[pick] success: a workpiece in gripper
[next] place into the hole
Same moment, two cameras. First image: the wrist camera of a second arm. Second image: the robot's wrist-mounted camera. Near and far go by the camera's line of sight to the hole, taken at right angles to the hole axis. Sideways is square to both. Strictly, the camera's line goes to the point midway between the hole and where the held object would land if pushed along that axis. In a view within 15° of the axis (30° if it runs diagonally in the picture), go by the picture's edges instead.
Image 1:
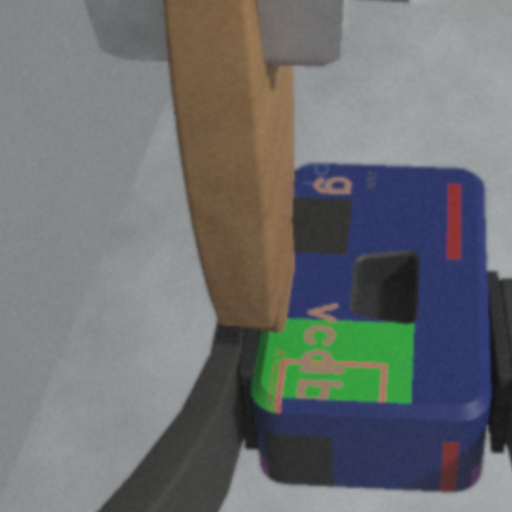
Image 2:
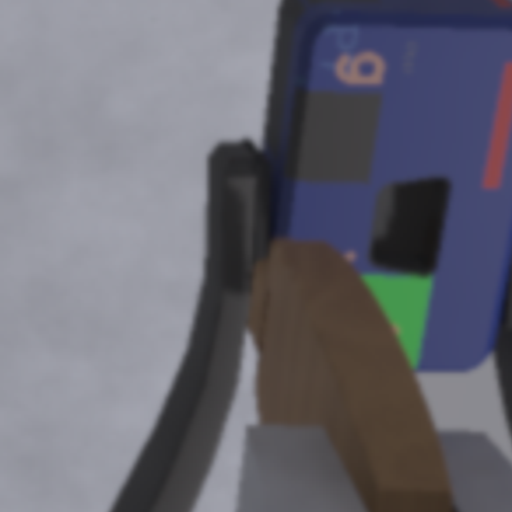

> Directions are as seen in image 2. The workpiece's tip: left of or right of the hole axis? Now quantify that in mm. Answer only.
left, 16.9 mm
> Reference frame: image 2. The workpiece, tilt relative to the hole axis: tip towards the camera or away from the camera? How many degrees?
0 deg
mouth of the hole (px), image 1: [385, 285]
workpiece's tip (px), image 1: [260, 296]
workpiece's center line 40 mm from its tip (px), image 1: [232, 17]
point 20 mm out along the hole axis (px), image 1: [386, 167]
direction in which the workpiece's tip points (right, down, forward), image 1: [0.00, 0.74, 0.68]
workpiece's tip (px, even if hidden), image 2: [281, 296]
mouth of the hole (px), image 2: [408, 226]
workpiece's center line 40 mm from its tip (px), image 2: [355, 475]
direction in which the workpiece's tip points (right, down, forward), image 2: [0.00, -0.43, 0.90]
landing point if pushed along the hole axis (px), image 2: [274, 279]
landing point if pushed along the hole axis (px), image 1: [262, 322]
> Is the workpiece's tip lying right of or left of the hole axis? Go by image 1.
left
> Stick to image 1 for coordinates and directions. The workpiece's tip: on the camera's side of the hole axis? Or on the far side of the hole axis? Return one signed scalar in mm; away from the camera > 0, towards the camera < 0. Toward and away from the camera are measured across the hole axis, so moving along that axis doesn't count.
-5.7
